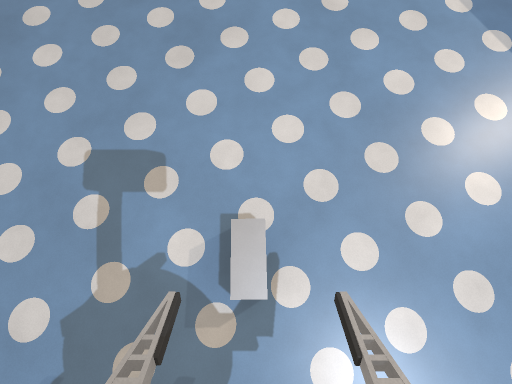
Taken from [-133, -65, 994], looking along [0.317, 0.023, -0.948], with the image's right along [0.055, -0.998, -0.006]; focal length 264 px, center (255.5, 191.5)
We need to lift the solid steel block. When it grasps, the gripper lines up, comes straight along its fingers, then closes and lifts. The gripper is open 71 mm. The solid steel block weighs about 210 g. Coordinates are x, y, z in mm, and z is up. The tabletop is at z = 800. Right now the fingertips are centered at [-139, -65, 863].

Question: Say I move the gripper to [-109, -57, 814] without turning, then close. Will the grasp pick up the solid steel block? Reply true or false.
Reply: true

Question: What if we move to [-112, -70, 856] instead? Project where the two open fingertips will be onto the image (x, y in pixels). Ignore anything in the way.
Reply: [200, 239] and [336, 238]

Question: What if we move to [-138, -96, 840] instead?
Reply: [249, 294] and [379, 294]
